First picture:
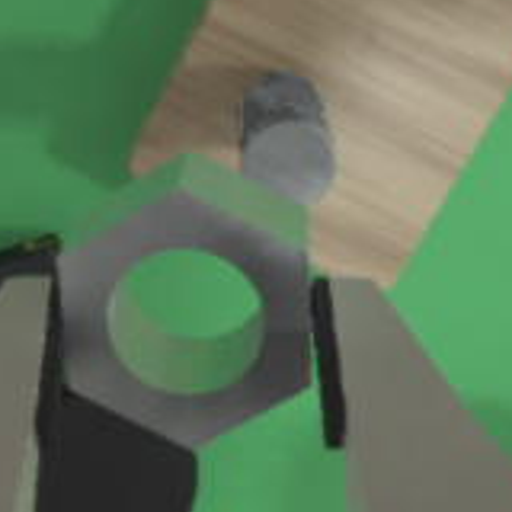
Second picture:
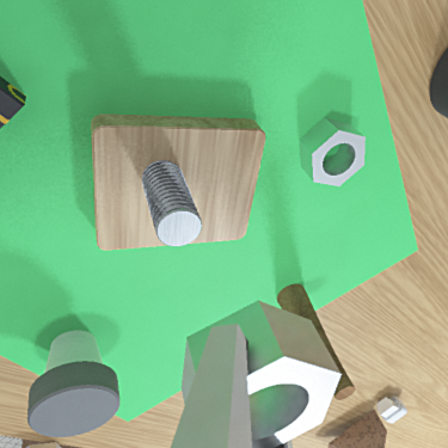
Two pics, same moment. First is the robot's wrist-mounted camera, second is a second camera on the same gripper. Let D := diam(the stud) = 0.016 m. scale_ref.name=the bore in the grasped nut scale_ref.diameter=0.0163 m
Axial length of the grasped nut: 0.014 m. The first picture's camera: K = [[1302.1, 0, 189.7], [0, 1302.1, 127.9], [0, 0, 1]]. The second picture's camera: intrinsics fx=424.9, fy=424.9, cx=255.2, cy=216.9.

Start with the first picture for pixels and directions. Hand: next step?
Tilt the grasped nut's tail end 4 degrees to the right, pivoting on its leading end. Shift the grasped nut 13.1 mm to the right and 7.6 mm away from the viewer. Then push it straight on.
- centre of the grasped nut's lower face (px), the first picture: (196, 272)
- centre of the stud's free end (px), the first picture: (289, 165)
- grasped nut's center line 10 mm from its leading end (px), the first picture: (188, 308)
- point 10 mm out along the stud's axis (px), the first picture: (292, 185)
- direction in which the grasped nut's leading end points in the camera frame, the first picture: [0.09, -0.28, 0.96]
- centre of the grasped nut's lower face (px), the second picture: (245, 352)
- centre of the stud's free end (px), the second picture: (179, 229)
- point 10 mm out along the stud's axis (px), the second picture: (186, 248)
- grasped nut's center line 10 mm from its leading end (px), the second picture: (261, 395)
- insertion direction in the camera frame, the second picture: [-0.34, -0.58, 0.74]
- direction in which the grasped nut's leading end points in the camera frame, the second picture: [-0.31, -0.54, 0.78]
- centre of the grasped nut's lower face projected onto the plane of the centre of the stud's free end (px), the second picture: (182, 190)
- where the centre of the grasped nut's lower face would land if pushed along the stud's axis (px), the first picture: (204, 125)
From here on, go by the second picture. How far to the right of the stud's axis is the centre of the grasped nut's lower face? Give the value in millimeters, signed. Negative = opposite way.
5.0
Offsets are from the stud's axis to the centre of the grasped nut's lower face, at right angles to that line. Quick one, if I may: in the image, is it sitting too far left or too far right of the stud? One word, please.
right
